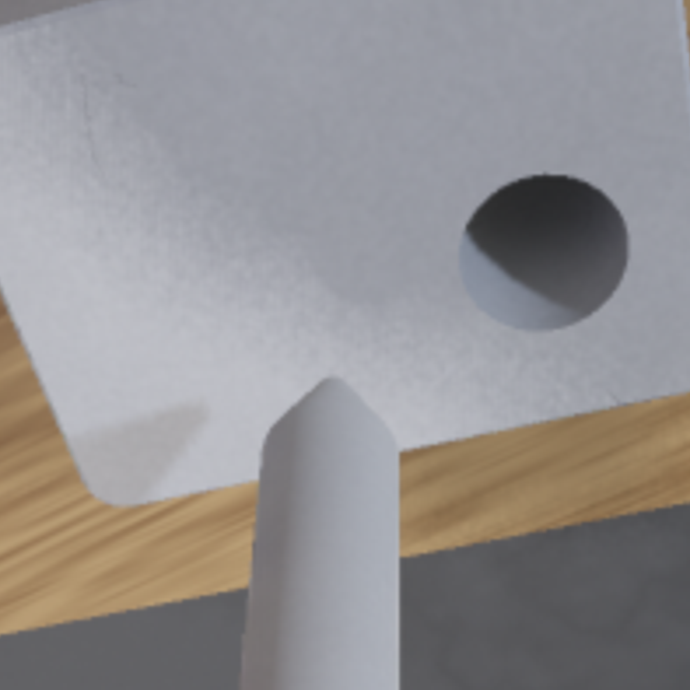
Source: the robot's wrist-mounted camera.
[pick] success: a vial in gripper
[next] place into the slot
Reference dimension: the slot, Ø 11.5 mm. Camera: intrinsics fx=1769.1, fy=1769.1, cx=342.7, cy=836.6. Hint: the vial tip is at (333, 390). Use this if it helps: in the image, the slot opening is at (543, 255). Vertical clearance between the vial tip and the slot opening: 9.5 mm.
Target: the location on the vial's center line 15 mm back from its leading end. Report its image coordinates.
(326, 528)

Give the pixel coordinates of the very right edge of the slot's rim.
(629, 251)

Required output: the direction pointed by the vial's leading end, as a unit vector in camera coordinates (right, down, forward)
[0.02, -0.73, 0.69]

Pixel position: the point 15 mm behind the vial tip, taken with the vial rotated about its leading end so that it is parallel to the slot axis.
(326, 528)

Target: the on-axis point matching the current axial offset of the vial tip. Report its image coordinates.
(551, 329)

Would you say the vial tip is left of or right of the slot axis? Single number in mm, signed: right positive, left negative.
-14.3

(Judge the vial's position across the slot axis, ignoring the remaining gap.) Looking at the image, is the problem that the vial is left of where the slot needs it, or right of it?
It's left of it.

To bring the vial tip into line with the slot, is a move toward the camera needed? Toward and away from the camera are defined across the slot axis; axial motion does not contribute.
Yes

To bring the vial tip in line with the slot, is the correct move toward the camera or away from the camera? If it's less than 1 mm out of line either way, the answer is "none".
Toward
